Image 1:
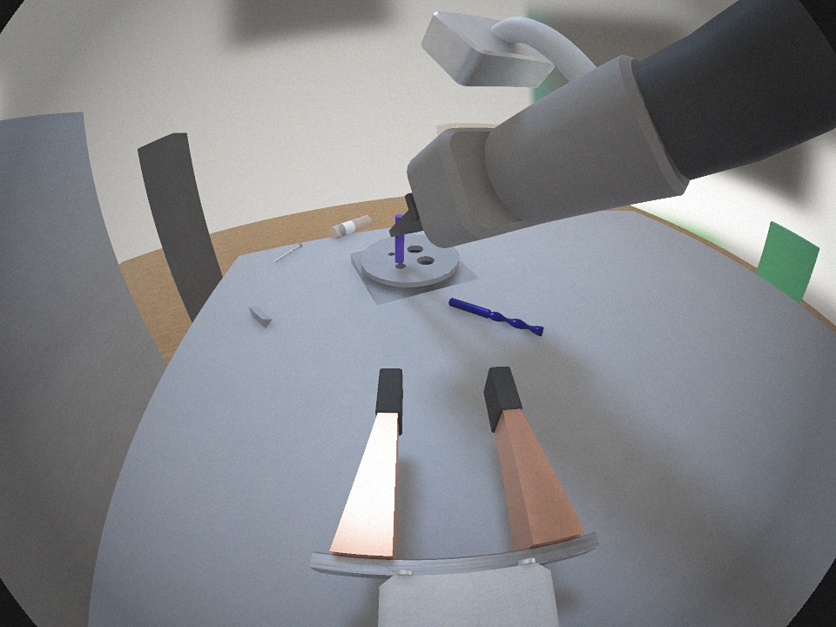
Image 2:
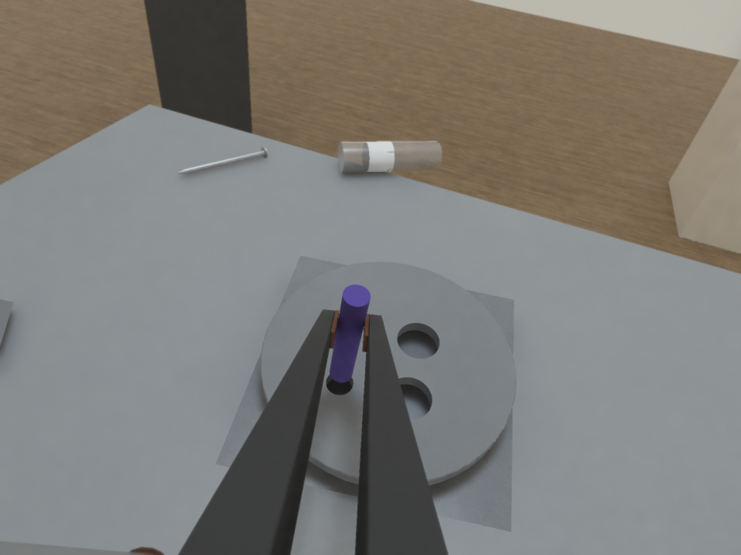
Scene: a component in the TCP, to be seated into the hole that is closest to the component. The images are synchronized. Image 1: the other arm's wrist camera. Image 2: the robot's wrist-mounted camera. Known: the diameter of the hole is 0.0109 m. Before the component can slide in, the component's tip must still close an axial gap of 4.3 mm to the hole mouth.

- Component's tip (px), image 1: (399, 261)
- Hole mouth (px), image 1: (400, 266)
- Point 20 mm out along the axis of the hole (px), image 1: (399, 248)
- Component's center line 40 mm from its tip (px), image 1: (399, 224)
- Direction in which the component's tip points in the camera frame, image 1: [-0.03, 0.80, 0.60]
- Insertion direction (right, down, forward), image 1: [0.02, 0.79, 0.62]
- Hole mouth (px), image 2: (339, 382)
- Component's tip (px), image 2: (341, 372)
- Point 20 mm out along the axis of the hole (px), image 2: (341, 355)
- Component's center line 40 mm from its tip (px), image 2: (353, 312)
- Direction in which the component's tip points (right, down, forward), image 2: [-0.16, 0.64, 0.75]
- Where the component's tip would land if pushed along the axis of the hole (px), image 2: (340, 377)
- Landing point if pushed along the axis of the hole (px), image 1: (399, 265)
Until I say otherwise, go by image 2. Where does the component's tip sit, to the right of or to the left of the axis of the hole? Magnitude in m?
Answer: Right, 0.0002 m
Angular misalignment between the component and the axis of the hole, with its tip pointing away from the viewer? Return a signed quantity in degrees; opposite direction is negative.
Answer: 0
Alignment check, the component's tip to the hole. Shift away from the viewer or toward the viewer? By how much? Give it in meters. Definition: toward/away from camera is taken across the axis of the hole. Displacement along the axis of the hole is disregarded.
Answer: Toward, 0.0022 m
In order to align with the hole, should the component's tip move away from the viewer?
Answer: No
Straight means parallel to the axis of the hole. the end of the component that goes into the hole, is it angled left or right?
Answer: left
